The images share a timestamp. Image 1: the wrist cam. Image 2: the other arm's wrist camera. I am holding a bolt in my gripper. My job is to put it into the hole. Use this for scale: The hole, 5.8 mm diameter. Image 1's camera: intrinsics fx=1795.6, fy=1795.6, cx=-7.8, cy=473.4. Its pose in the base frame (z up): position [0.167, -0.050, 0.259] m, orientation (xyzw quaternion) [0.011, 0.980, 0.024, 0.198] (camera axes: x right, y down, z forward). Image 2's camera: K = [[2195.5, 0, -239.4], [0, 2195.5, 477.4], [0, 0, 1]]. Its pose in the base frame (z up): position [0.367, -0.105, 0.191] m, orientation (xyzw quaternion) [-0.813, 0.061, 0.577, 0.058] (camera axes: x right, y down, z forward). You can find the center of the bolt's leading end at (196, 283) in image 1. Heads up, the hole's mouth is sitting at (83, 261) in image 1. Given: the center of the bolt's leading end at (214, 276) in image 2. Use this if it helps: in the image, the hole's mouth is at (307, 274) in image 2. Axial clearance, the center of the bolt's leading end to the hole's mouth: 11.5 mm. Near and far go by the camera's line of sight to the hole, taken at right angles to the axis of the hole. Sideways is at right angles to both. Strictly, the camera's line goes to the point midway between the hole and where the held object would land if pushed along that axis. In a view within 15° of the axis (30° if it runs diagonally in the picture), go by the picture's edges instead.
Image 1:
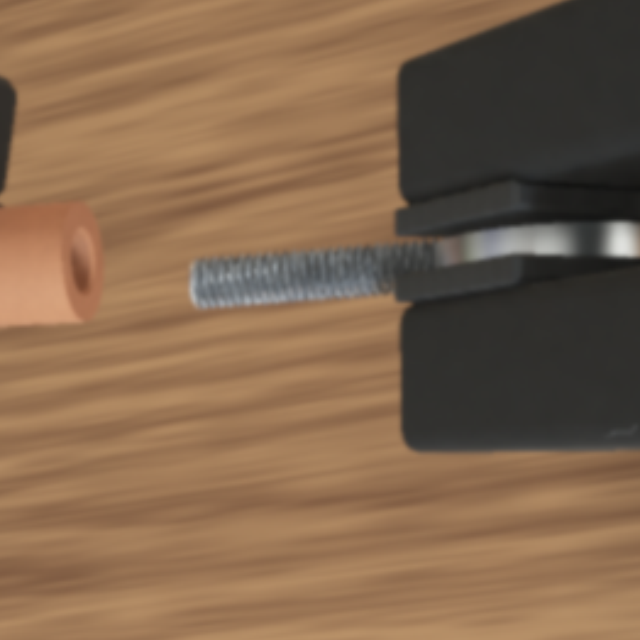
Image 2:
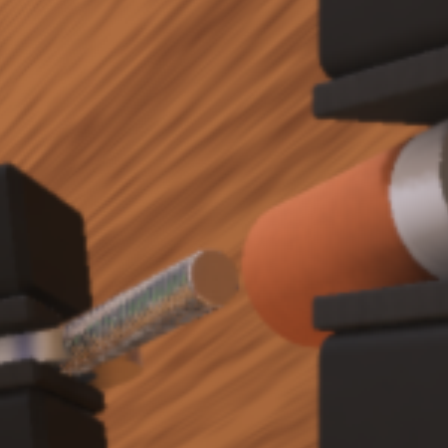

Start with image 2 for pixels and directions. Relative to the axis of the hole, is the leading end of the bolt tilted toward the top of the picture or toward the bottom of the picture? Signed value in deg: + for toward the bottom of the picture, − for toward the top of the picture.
-1

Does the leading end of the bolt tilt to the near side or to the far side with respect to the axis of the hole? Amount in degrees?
0°
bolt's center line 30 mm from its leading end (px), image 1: (530, 258)
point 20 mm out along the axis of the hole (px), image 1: (287, 249)
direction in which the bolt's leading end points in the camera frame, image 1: [-0.92, 0.03, 0.40]
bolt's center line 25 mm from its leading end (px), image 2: (71, 350)
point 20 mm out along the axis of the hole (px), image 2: (174, 333)
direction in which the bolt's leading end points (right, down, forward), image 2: [0.34, -0.19, -0.92]
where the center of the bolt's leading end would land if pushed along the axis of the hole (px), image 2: (293, 239)
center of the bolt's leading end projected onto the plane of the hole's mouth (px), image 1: (80, 289)
